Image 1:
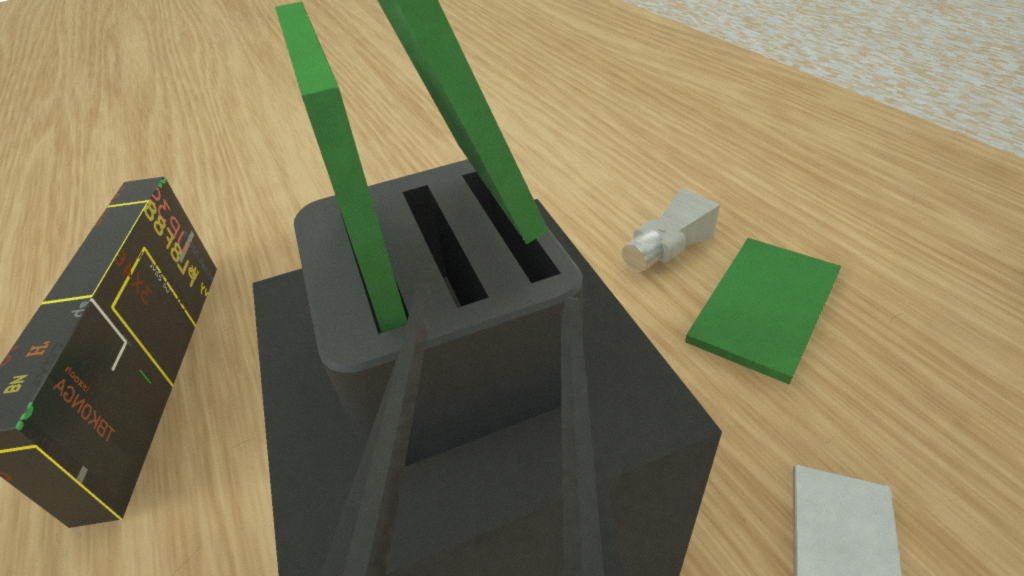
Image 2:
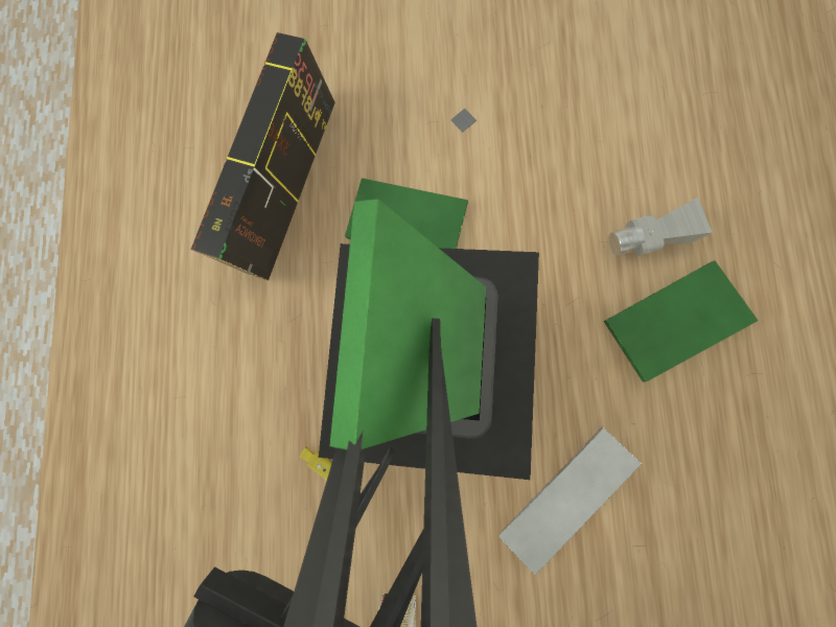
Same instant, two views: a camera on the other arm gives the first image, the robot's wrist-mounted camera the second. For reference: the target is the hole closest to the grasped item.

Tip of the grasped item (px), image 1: (498, 183)
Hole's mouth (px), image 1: (505, 218)
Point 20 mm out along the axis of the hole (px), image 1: (499, 159)
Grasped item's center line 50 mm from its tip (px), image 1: (413, 22)
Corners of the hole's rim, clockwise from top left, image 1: (461, 175), (485, 168), (561, 273), (531, 283)
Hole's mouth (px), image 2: (474, 357)
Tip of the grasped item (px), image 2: (475, 348)
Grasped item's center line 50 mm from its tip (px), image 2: (435, 338)
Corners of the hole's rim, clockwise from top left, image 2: (468, 296), (486, 297), (479, 420), (461, 419)
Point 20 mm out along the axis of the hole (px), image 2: (475, 356)
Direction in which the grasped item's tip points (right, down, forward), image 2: [0.41, 0.15, 0.90]
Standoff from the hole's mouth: 10.1 mm
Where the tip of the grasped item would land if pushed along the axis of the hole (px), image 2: (474, 349)
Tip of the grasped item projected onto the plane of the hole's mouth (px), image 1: (501, 212)

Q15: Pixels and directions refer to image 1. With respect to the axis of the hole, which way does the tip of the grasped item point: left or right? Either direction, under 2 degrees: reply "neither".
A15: Right

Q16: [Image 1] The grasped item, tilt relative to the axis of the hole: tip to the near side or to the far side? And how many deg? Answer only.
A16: Far side, 6 degrees

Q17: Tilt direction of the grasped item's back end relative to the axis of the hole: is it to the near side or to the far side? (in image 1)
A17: Near side

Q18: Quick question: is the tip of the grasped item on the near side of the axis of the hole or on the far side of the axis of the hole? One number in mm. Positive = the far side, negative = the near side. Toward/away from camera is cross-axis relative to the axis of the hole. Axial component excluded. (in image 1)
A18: 3.5

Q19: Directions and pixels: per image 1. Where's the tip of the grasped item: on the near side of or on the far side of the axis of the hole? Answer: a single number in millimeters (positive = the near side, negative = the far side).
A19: -3.5

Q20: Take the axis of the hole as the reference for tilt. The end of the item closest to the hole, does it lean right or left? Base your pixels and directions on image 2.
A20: It leans right.

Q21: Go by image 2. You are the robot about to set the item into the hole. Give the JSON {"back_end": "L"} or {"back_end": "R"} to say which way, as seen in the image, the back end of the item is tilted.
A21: {"back_end": "L"}

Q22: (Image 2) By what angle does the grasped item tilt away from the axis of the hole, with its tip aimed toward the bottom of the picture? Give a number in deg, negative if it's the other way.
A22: 1
